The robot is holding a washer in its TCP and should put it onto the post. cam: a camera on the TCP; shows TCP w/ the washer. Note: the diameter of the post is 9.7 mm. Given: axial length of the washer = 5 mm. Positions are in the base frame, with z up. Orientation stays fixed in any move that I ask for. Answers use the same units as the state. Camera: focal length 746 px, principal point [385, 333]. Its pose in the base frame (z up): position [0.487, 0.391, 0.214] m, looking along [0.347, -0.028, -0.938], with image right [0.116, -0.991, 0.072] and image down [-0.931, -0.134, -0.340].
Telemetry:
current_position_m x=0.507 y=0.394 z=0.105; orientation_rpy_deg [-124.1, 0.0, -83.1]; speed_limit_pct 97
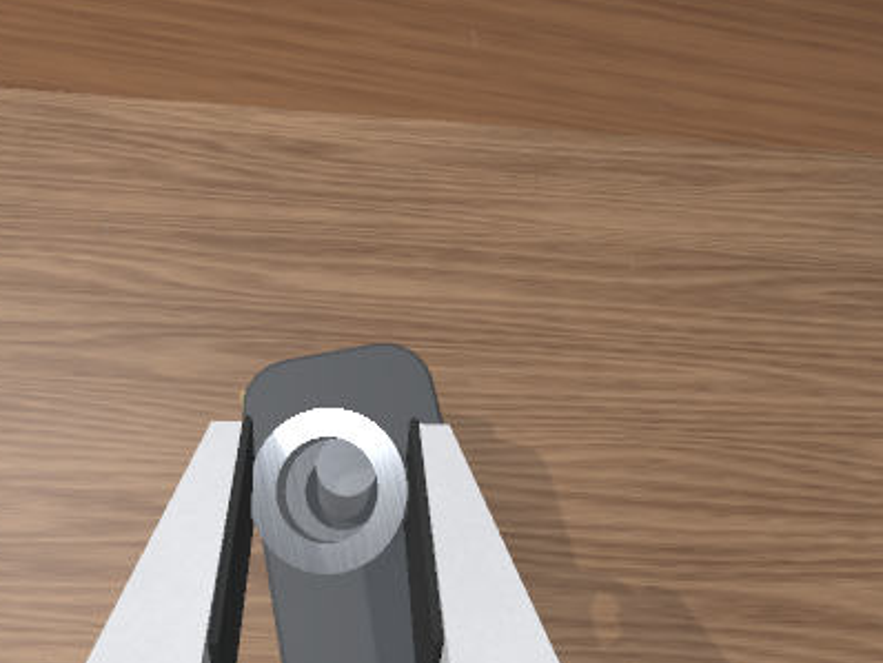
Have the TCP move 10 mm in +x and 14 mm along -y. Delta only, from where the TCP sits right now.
x=0.010 y=-0.014 z=0.000

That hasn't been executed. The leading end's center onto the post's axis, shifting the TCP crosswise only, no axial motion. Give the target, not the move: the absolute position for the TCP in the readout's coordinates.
x=0.512 y=0.393 z=0.105
